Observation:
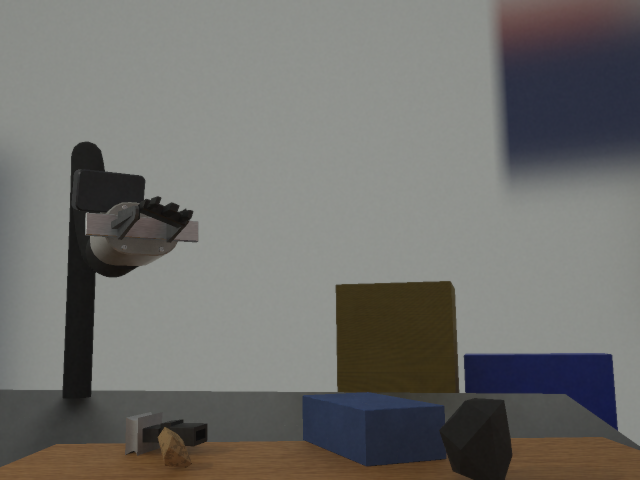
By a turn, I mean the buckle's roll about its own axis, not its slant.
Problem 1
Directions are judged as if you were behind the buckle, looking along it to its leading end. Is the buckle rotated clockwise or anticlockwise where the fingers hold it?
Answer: anticlockwise
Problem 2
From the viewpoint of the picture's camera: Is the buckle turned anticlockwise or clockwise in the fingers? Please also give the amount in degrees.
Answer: clockwise, 18°
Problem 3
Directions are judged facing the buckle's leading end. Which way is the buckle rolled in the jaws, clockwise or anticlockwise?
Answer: clockwise
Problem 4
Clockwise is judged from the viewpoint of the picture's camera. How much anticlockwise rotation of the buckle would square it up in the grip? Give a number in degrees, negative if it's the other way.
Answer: +18
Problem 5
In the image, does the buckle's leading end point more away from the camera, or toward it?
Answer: toward
